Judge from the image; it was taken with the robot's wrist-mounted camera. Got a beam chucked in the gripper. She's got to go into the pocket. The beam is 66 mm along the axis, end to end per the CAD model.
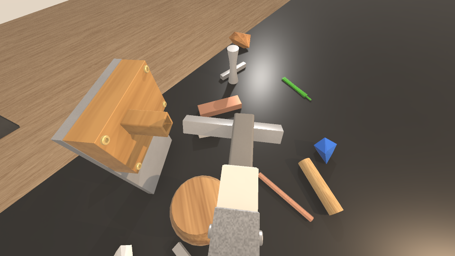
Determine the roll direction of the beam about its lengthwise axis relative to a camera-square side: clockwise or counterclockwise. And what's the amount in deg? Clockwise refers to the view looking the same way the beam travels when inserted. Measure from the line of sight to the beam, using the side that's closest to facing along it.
Can't tell exactly from this view: somewhere between 12° counterclockwise and 45° counterclockwise. A closer look or another angle would help.
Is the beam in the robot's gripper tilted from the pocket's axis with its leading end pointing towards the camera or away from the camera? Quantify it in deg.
3° towards
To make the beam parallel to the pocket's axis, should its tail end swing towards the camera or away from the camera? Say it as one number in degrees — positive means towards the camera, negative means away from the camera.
3
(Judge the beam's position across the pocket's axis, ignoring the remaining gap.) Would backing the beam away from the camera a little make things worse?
No
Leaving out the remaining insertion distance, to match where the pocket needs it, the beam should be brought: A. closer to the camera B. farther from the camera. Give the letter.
B
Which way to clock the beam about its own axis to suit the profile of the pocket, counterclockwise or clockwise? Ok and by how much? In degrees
Hard to tell from this view: probably between 18° counterclockwise and 51° counterclockwise. I'd look again from closer, or from another side.
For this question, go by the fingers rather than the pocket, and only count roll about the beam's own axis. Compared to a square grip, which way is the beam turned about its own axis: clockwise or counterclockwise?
clockwise
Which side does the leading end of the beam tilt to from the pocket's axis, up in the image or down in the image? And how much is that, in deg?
2° up
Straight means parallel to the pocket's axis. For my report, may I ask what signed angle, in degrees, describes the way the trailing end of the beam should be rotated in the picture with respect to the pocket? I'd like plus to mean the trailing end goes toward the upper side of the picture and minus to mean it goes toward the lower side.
+2°
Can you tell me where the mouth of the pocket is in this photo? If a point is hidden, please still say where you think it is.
(167,124)
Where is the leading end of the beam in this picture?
(185,123)
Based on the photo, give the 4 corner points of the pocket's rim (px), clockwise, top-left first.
(167,114), (171,123), (167,134), (162,126)
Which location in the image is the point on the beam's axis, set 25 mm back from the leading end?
(220,127)
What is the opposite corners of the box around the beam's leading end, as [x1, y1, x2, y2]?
[182, 114, 187, 133]
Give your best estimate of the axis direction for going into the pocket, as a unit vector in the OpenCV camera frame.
[-0.99, -0.08, 0.10]
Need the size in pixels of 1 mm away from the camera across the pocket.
0.5
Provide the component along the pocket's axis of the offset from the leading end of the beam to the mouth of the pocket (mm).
21.0
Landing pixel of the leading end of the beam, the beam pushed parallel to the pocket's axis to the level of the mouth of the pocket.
(156,121)
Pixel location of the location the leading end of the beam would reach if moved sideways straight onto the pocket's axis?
(192,126)
